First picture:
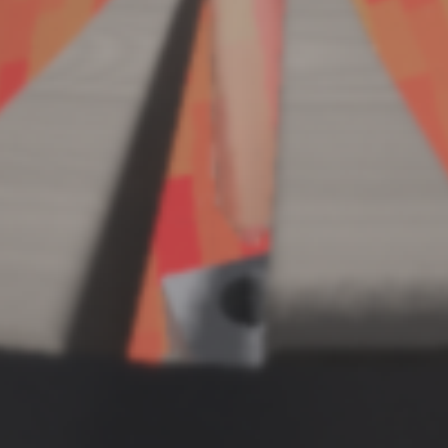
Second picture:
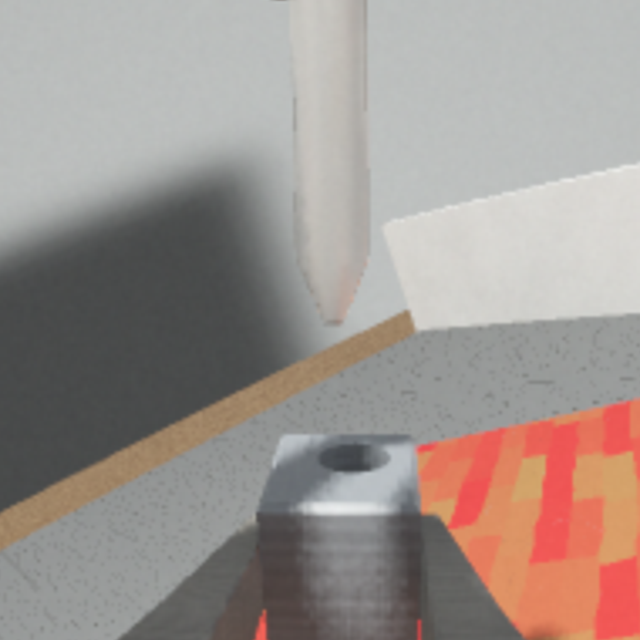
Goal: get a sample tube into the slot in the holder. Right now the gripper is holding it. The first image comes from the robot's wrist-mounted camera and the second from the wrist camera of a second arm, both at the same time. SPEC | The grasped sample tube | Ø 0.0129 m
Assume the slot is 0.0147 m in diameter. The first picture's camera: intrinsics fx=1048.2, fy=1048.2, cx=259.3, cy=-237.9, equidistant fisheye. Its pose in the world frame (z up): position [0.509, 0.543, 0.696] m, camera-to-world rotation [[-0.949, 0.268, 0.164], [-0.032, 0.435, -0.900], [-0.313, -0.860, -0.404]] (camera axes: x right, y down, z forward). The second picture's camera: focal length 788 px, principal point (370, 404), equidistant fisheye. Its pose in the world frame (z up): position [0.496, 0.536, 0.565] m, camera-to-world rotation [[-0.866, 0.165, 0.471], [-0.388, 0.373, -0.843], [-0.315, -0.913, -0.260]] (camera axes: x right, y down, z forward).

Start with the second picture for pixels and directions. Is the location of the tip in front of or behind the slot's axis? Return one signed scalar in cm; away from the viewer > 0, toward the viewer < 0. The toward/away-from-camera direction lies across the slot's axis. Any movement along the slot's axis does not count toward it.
-0.7
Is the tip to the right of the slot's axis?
No
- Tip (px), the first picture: (250, 239)
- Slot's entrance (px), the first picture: (252, 300)
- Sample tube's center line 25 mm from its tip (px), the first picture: (249, 145)
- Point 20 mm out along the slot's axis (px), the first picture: (251, 240)
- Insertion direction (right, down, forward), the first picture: [0.00, 0.93, 0.37]
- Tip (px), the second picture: (333, 323)
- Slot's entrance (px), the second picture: (354, 457)
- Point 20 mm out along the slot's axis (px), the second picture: (352, 361)
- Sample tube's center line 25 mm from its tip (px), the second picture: (331, 182)
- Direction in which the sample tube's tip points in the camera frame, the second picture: [0.01, 0.94, 0.33]
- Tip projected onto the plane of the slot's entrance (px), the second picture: (337, 473)
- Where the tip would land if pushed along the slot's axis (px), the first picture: (251, 329)
